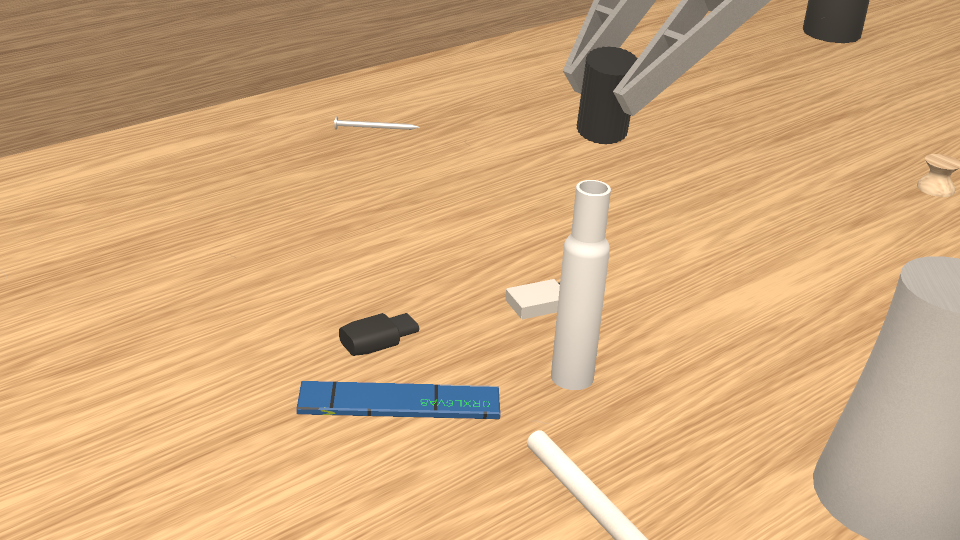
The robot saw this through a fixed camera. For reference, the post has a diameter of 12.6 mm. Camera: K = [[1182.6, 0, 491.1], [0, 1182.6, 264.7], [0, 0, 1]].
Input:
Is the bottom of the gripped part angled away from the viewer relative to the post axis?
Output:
yes

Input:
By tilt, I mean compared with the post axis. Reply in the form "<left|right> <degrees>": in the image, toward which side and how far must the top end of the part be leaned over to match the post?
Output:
left 2

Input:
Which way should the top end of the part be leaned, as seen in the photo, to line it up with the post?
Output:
Left
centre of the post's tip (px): (593, 187)
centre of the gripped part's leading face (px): (602, 129)
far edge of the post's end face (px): (594, 179)
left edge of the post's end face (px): (576, 185)
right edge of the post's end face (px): (611, 189)
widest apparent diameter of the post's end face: 35 px
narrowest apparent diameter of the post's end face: 16 px
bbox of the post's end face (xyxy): [576, 179, 610, 195]
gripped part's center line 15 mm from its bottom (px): (607, 93)
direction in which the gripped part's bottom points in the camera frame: [-0.07, 0.74, 0.66]
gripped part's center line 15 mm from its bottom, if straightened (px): (606, 89)
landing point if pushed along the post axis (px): (595, 188)
